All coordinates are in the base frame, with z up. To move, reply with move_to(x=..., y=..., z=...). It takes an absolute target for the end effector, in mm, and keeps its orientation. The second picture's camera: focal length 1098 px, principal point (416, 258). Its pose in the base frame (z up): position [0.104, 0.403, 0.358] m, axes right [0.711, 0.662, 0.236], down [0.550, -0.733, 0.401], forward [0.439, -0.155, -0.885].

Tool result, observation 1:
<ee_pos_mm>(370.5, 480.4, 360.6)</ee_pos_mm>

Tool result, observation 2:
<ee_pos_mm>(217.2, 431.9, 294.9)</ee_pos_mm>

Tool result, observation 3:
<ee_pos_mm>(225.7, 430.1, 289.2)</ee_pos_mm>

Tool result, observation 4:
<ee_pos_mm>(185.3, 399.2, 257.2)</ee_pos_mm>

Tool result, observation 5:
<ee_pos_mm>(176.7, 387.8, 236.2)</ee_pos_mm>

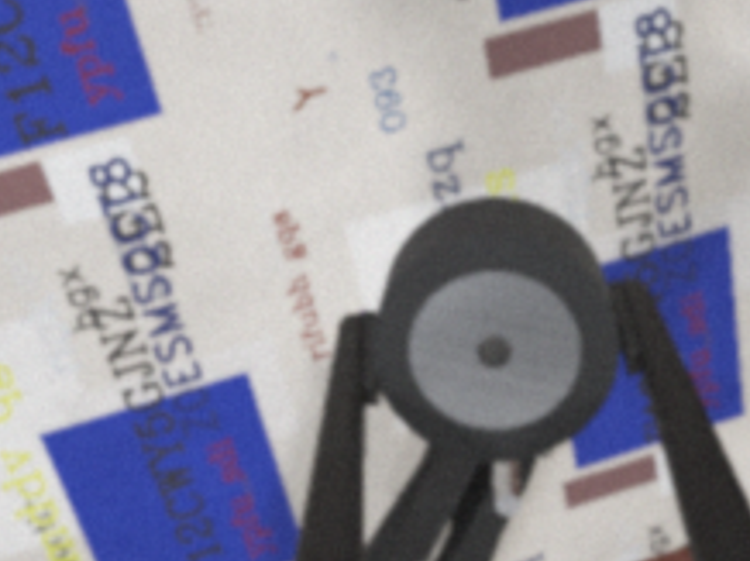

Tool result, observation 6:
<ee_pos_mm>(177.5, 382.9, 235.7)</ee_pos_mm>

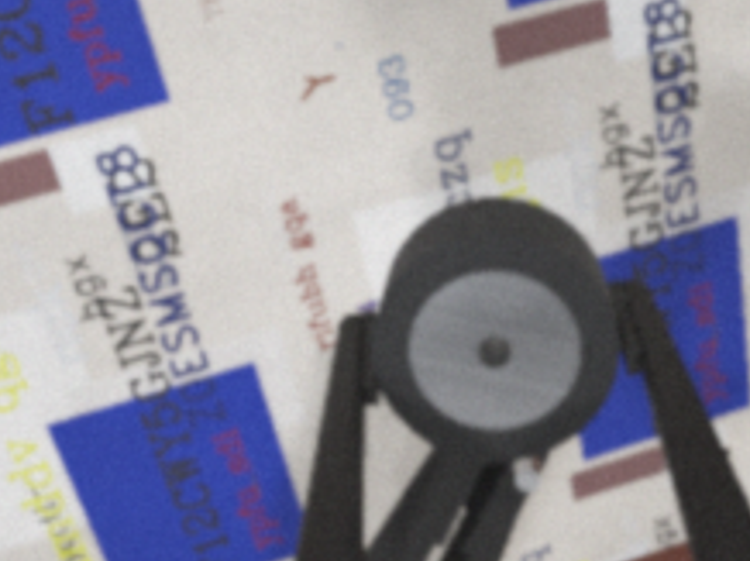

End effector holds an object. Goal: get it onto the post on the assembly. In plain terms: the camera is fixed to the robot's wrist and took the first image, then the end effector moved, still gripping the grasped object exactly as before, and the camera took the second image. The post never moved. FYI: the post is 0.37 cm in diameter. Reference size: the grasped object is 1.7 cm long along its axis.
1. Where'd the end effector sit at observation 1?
(370.5, 480.4, 360.6)
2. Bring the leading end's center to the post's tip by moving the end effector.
move_to(x=200.3, y=365.8, z=238.7)
